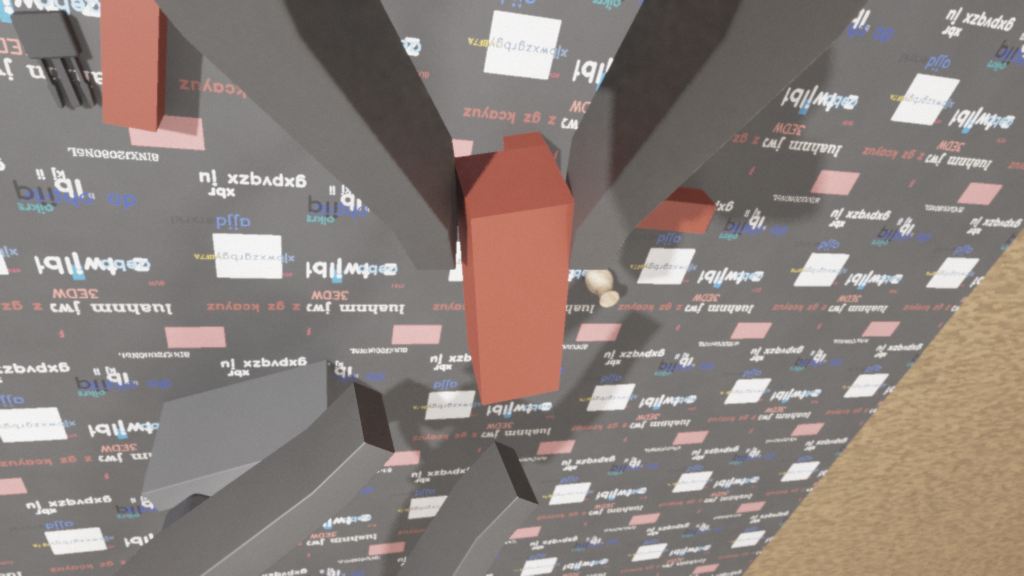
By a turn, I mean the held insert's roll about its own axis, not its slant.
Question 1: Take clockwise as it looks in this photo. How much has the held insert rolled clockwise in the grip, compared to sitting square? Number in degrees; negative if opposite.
-13.3
